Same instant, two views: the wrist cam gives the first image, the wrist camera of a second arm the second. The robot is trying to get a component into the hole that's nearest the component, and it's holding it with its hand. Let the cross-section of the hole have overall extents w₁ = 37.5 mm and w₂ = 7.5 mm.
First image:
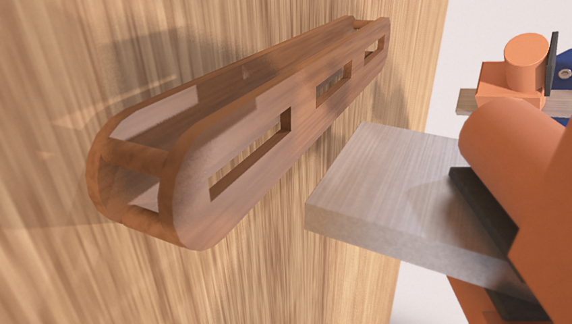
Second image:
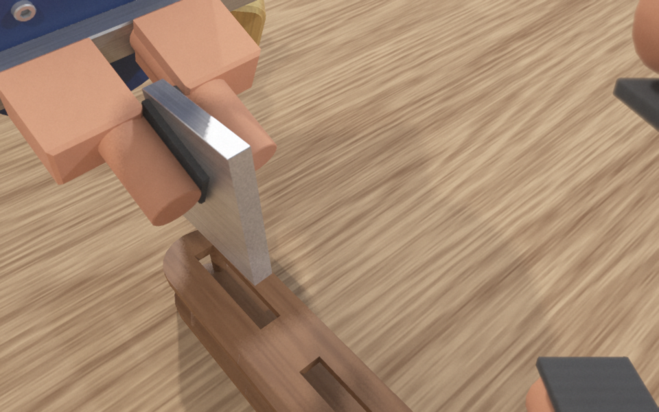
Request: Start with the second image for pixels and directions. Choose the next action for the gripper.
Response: It's lined up and straight, so push it straight in.
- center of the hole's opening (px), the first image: x=256, y=147
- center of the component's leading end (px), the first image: x=337, y=166
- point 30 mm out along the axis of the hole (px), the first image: x=384, y=174
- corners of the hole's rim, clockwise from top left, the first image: x=206, y=170, x=290, y=106, x=291, y=131, x=210, y=202
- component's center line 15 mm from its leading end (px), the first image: x=408, y=183
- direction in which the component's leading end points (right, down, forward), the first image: [-0.90, -0.23, 0.37]
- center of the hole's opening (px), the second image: x=235, y=284
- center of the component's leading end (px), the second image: x=225, y=243
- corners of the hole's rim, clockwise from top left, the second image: x=194, y=256, x=213, y=244, x=280, y=315, x=260, y=329
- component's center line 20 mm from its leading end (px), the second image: x=213, y=195
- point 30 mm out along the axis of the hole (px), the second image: x=221, y=219
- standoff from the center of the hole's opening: 20 mm
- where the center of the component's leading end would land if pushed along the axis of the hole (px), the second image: x=234, y=284
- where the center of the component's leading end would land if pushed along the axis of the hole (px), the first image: x=256, y=148
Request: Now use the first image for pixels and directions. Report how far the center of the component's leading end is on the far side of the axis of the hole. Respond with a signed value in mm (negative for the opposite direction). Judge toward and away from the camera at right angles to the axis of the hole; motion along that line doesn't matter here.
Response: 0
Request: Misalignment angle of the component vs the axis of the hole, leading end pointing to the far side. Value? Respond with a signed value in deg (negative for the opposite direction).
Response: -2
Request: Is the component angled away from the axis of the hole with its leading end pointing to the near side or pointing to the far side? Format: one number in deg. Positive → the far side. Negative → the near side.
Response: -2
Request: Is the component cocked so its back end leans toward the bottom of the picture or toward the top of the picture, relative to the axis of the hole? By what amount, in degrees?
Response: down, 1°
